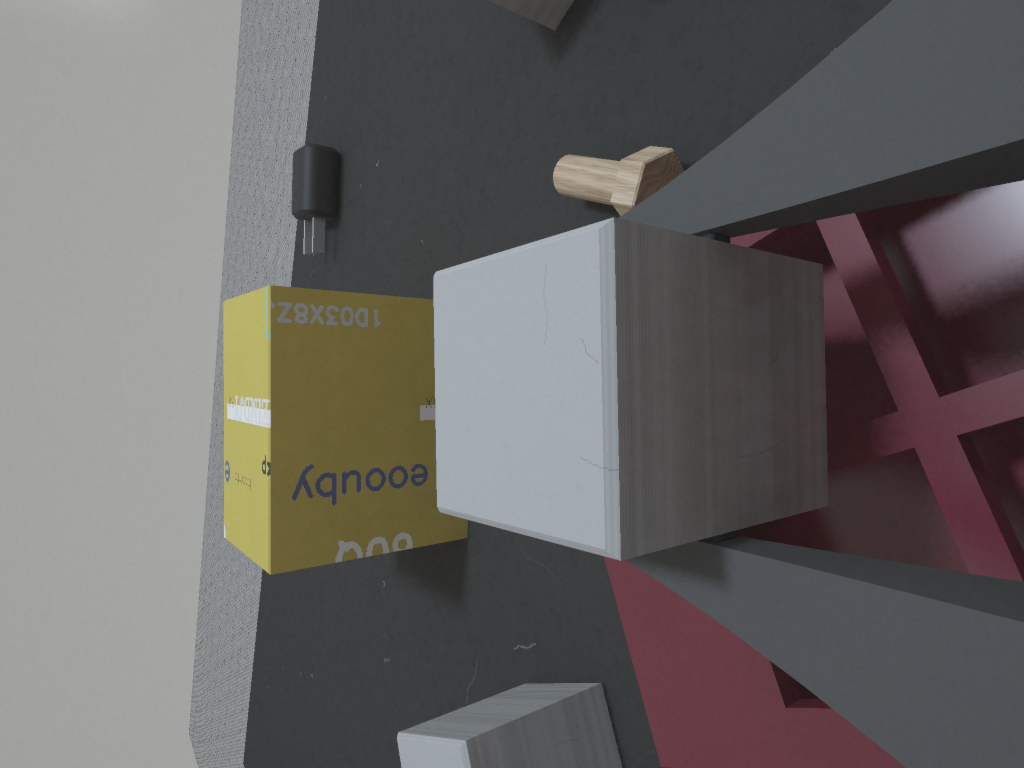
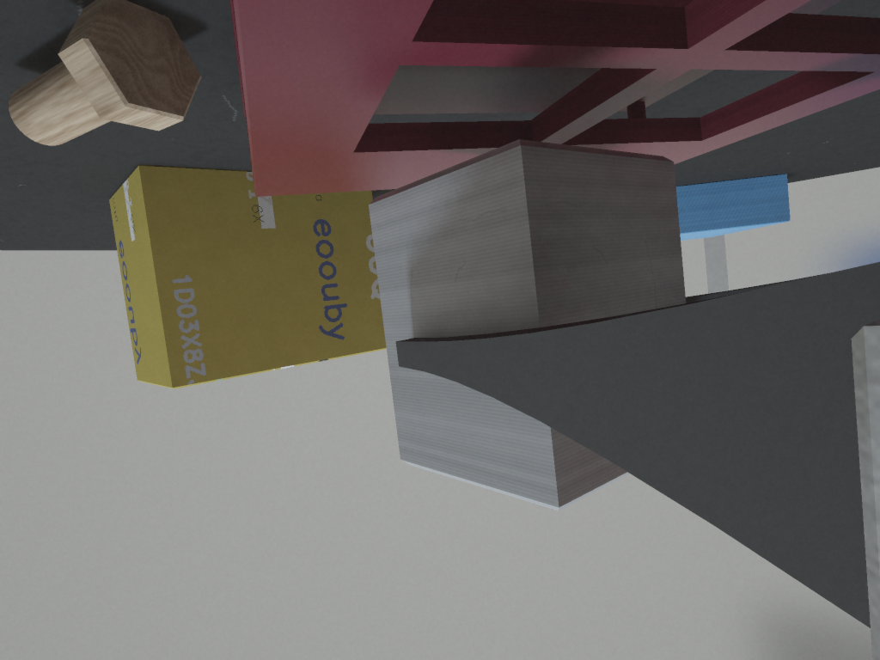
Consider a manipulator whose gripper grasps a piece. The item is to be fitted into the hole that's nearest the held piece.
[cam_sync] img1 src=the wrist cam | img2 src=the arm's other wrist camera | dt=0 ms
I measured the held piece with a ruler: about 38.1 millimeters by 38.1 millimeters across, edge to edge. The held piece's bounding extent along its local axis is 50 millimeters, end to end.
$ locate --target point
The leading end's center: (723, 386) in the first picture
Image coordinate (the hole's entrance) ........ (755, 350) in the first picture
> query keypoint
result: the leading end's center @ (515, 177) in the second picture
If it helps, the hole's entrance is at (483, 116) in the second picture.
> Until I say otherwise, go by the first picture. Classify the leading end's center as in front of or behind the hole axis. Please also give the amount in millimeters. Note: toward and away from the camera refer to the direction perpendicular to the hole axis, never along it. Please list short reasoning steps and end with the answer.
The first picture: leading end at (723, 386), hole at (755, 350)
The second picture: leading end at (515, 177), hole at (483, 116)
Let g be the gap along the axis, d the offset away from the first picture's camera, and s the offset downward in the first picture
s ≈ 6.8 mm
In the first picture it looks 4.9 mm out along the axis: 0.52 g + 0.86 d - 0.04 s = 4.9
In the second picture it looks 10.7 mm out along the axis: 0.96 g + 0.19 d + 0.22 s = 10.7
Solving: g = 9.5 mm, d = 0.2 mm
Answer: 0.2 mm behind

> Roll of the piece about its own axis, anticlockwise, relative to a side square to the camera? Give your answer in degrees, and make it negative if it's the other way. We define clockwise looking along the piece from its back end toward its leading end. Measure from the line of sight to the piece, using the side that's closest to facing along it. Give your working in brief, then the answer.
Across its leading end, its midline runs from (721, 289) to (725, 484)
Square to the camera, that would run from (721, 289) to (725, 484)
So it's rolled about 0°
Answer: 0

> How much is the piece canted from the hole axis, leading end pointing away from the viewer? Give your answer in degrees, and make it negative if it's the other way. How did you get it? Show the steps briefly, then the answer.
Leading end at (723, 386)
50 mm back along its center line: (506, 390)
If it were straight, that would be at (506, 389)
The difference has a component of 0.2 px toward the viewer
At about 4.56 px/mm, that's 0.2 / 4.56 = 0.0 mm
Its back end leans asin(0.0 / 50) = 0° that way
Answer: 0

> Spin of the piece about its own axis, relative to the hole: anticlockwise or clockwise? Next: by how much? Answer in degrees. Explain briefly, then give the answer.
Across its leading end, its midline runs from (721, 289) to (725, 484)
Matched to the hole, that would run from (692, 299) to (757, 481)
So it's rolled about 21° clockwise
Answer: 21° clockwise

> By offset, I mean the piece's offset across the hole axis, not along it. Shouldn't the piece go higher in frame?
Yes
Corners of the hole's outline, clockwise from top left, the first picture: (652, 307), (810, 208), (898, 410), (707, 474)
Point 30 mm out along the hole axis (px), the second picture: (503, 295)
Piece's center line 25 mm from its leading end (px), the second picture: (530, 317)
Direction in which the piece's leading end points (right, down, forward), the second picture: [-0.12, -0.99, -0.07]
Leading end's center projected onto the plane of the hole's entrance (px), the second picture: (509, 122)
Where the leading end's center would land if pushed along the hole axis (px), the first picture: (752, 386)

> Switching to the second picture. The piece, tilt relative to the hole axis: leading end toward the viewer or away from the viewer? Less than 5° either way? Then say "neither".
neither
